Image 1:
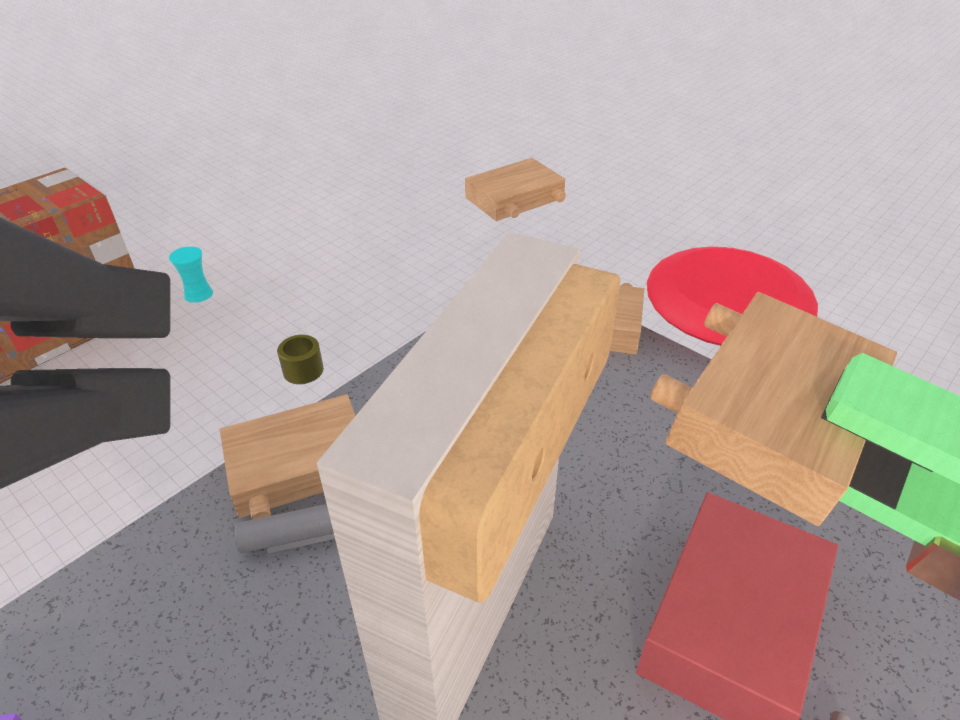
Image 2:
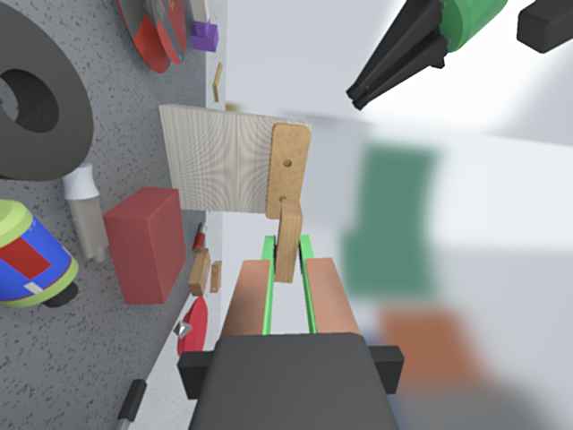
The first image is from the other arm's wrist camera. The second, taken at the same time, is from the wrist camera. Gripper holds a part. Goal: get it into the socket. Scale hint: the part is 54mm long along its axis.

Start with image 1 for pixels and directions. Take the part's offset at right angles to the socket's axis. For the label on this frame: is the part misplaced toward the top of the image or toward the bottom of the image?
Top
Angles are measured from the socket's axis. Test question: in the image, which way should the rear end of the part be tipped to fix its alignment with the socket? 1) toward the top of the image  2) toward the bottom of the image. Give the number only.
1
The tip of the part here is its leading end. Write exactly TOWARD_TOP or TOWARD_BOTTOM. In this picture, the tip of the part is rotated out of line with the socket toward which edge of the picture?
TOWARD_TOP
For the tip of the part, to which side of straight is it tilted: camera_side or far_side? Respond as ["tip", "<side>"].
["tip", "far_side"]
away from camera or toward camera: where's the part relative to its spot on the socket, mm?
away from camera, 24.7 mm
